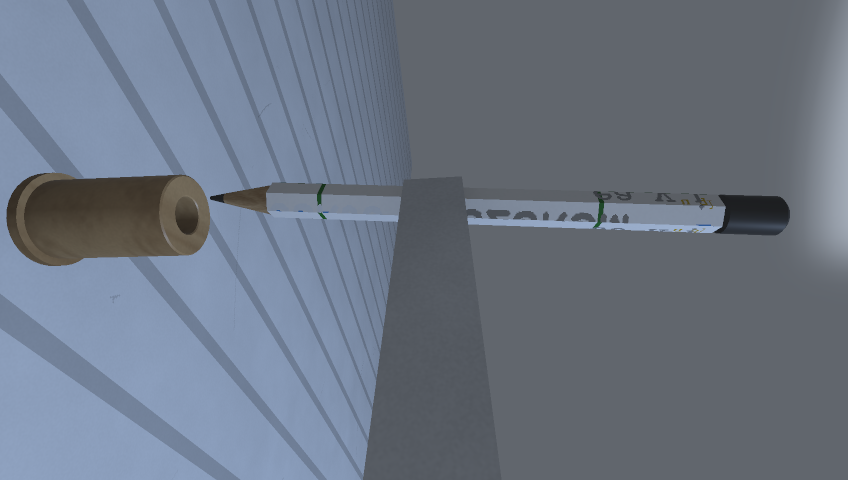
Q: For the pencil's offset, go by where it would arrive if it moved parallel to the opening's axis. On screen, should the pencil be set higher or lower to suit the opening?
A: lower
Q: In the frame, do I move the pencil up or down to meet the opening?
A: down
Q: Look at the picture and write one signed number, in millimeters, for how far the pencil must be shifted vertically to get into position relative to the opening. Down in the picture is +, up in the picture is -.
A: +4.6 mm
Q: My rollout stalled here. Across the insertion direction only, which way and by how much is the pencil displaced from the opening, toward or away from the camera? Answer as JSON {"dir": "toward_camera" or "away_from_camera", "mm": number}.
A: {"dir": "away_from_camera", "mm": 5.1}
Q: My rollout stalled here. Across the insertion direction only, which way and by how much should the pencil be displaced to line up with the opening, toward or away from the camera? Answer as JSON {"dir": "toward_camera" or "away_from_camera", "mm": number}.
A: {"dir": "toward_camera", "mm": 5.1}
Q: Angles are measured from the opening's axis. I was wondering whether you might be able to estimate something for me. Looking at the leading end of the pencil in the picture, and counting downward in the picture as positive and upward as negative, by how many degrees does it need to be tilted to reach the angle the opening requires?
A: +4°
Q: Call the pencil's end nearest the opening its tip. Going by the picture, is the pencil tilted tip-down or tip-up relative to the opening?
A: tip-up
